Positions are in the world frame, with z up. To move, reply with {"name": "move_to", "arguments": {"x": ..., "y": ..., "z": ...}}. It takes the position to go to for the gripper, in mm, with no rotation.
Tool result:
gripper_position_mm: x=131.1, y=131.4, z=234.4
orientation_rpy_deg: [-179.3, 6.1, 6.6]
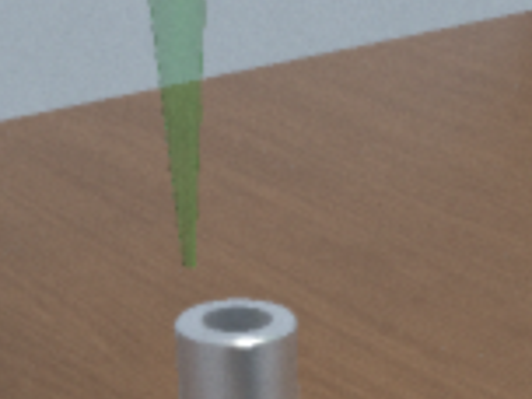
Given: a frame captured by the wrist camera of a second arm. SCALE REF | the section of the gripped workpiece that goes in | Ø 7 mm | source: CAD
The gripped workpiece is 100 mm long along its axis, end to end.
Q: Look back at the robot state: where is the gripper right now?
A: x=131.1, y=131.4, z=234.4
